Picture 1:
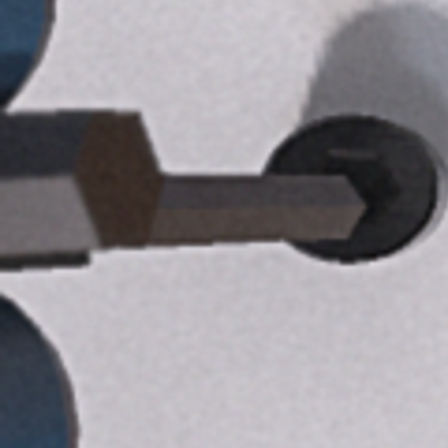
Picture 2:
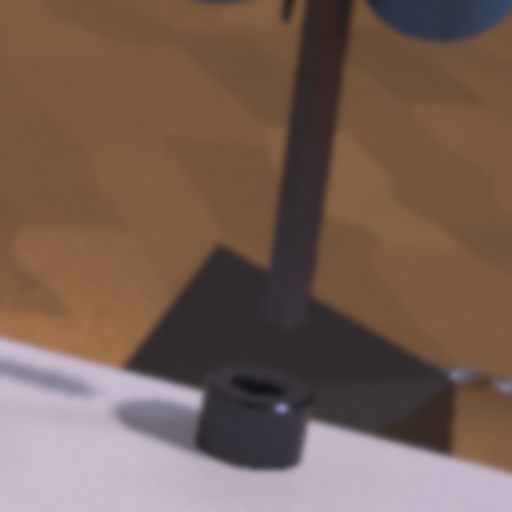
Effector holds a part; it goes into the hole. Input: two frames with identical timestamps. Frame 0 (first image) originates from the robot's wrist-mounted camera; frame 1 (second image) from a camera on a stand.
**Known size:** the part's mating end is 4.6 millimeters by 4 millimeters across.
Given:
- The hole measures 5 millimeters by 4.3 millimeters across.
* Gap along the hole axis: 7.4 mm
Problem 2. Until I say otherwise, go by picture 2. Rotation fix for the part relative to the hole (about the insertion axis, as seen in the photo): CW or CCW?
CW
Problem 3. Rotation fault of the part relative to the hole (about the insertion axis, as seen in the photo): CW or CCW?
CCW
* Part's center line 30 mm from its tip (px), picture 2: [325, 30]
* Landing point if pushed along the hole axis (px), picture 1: [347, 207]
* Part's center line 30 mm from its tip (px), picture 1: [31, 213]
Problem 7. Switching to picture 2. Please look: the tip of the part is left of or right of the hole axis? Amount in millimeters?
Right, 1.3 mm
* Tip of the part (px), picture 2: [285, 315]
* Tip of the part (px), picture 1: [327, 208]
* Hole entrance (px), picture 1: [349, 189]
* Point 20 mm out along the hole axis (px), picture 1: [289, 186]
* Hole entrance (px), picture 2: [259, 385]
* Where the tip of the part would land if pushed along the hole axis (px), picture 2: [272, 388]
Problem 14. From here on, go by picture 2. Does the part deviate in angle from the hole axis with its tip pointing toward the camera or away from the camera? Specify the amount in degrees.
Away, 14 degrees
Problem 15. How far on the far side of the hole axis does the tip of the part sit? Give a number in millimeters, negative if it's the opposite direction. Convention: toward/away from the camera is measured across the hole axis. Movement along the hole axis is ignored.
-0.3
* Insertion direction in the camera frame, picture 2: [-0.11, 0.94, 0.33]
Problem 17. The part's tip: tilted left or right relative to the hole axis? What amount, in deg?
Right, 2 degrees
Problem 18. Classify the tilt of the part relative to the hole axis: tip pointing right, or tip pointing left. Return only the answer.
Right
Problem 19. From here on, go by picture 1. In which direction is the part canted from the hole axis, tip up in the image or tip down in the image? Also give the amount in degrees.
0 degrees
